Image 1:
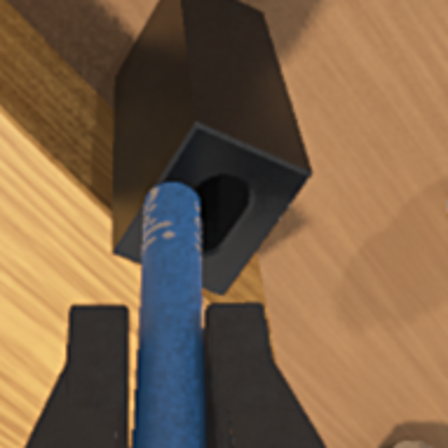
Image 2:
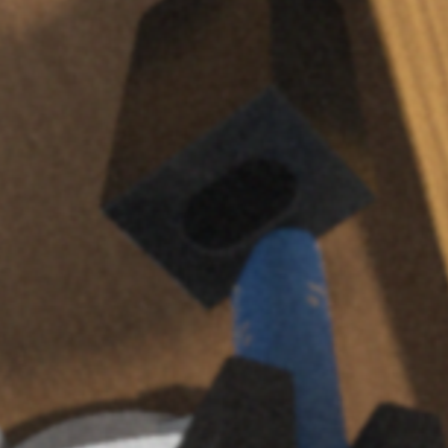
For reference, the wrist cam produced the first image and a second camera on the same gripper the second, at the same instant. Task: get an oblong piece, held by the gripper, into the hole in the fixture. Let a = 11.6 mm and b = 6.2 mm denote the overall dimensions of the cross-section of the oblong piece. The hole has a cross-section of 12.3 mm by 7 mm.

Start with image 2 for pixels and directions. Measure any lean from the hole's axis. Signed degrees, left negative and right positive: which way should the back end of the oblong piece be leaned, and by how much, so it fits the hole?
-2°
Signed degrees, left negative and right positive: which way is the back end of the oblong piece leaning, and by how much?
+2°
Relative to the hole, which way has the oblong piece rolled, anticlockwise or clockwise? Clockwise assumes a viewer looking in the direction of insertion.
Anticlockwise
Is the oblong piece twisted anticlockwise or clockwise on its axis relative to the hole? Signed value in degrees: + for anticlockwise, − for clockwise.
+27
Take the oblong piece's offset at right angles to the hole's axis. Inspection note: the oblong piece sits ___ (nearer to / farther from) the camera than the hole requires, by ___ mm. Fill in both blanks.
Farther from, 4.5 mm
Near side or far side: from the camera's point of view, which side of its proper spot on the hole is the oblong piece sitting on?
Far side
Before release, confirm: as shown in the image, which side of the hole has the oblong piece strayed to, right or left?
Right
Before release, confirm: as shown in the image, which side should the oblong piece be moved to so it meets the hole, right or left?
Left
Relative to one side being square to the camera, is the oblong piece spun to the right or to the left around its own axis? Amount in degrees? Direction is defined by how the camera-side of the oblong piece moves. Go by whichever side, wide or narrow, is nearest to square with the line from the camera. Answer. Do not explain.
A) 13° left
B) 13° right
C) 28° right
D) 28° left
C
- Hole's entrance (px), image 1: [210, 217]
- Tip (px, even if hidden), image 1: [171, 223]
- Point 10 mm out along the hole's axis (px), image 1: [217, 269]
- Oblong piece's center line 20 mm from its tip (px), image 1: [169, 338]
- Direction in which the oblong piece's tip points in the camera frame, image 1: [0.05, -0.38, 0.92]
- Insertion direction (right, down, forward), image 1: [0.00, -0.40, 0.91]
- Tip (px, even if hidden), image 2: [275, 274]
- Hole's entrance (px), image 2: [238, 207]
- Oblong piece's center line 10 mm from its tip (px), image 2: [281, 344]
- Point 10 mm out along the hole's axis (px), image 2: [237, 268]
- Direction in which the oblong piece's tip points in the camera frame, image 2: [-0.03, -0.44, 0.90]
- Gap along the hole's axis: 4.8 mm
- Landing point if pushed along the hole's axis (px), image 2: [274, 245]
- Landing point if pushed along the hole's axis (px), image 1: [169, 199]
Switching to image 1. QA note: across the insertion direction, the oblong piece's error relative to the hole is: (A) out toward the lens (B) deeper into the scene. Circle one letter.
A
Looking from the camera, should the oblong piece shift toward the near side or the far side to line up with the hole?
Far side
